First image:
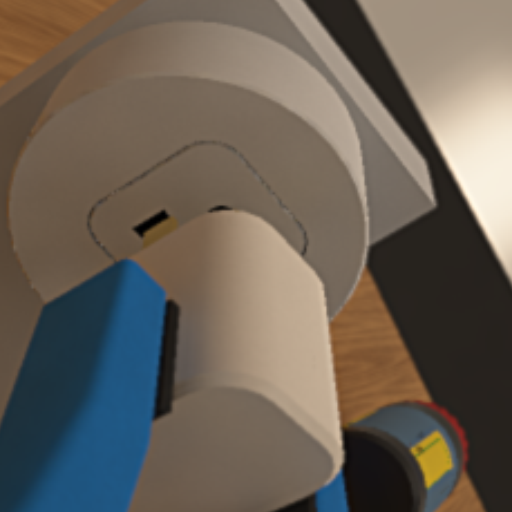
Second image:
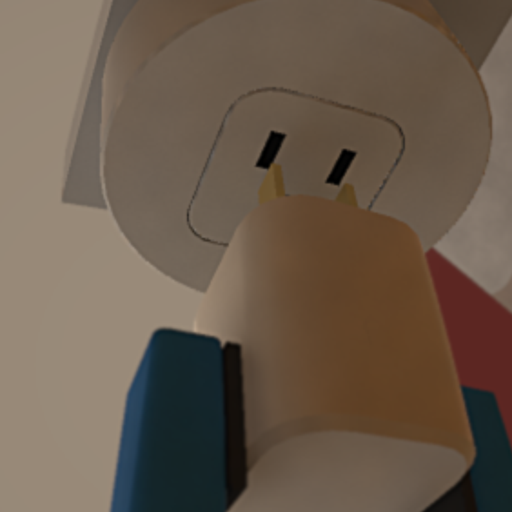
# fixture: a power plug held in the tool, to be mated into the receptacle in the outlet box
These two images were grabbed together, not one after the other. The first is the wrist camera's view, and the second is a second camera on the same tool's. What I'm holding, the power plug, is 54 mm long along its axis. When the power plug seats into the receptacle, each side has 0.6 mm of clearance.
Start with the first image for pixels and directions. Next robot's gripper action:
Swing the power plug's tail end 4° left, pivoting on its leading end. Move the power plug 2 mm left and 3 mm away from the camera. Then slide it straight in.
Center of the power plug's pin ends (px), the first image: (206, 235)
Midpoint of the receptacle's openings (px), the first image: (196, 235)
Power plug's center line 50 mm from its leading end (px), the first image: (196, 453)
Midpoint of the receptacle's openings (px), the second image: (294, 182)
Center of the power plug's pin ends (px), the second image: (293, 208)
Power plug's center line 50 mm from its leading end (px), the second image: (327, 478)
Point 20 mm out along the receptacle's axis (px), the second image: (317, 267)
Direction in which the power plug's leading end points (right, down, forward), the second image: [0.00, -0.80, 0.60]
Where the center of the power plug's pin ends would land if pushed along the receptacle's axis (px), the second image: (290, 196)
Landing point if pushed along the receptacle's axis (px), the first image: (208, 225)
